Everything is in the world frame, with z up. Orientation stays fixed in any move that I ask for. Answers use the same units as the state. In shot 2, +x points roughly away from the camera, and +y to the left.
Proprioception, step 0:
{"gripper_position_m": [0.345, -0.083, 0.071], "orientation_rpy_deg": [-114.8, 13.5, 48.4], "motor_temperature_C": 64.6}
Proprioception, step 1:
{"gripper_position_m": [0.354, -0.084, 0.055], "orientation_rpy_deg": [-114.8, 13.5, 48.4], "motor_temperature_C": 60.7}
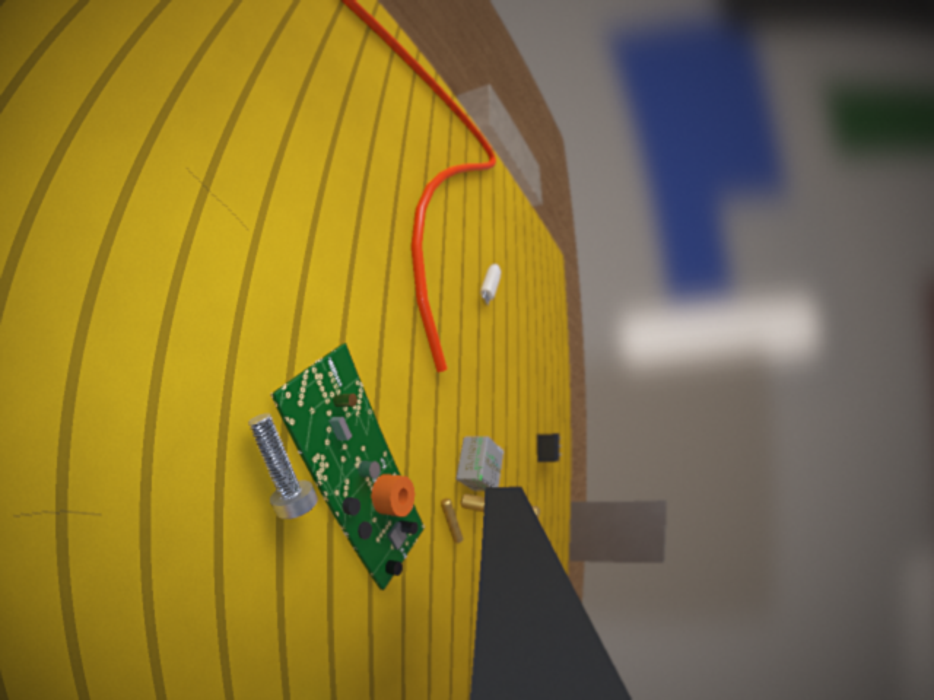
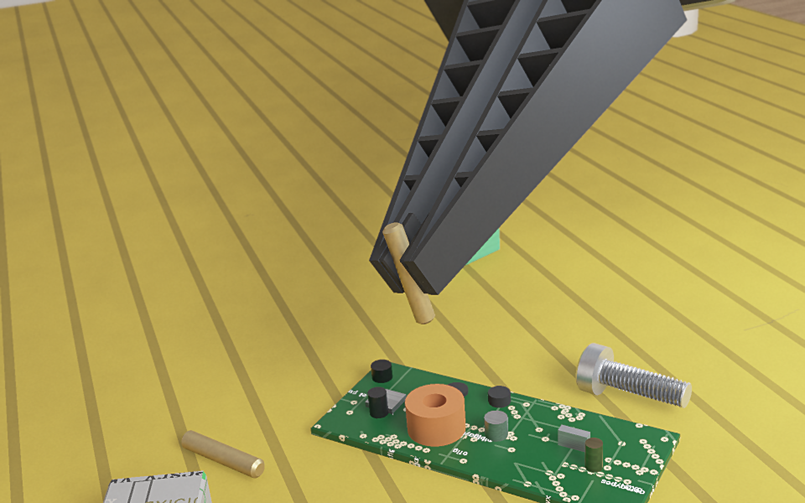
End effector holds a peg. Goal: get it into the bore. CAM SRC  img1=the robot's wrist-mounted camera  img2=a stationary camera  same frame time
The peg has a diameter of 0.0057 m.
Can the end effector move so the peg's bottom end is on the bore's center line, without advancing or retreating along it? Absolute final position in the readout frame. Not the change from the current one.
[0.355, -0.085, 0.055]
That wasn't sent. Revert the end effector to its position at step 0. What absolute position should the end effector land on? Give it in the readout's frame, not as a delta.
[0.345, -0.083, 0.071]
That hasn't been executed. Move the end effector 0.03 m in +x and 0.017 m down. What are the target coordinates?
[0.384, -0.084, 0.038]
